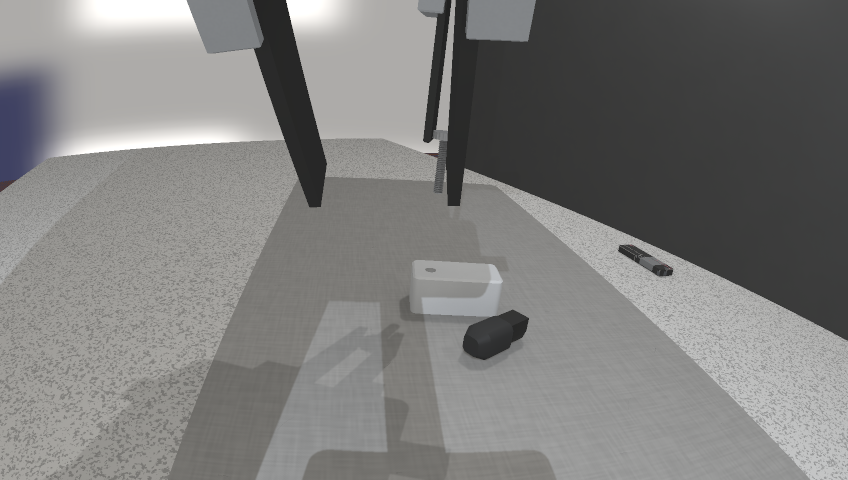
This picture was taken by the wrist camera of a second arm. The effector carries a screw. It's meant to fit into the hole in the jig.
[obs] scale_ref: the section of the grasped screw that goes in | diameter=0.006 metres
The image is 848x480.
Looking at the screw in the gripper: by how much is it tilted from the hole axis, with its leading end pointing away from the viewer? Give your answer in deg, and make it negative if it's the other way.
1.7
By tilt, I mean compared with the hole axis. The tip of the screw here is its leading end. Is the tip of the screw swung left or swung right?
It's swung left.
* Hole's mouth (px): [430, 270]
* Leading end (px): [437, 192]
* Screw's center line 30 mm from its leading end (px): [443, 144]
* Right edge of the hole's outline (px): [436, 270]
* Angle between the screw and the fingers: 0.0°
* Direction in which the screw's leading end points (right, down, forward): [-0.11, 0.92, 0.38]
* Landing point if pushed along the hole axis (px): [430, 268]
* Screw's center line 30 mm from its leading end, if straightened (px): [442, 144]
